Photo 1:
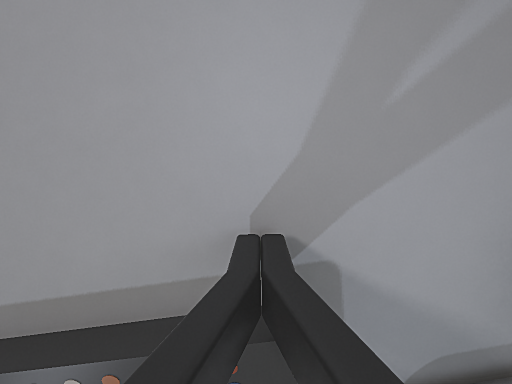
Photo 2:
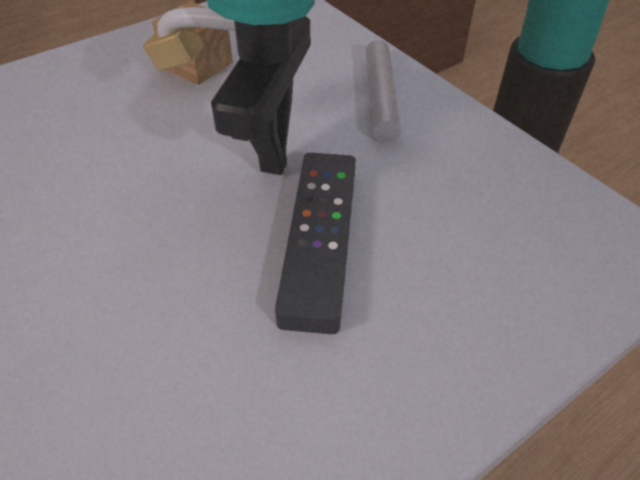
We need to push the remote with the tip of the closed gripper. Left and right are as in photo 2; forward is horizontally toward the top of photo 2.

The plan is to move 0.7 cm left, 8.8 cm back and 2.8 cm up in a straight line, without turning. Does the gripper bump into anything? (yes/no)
no
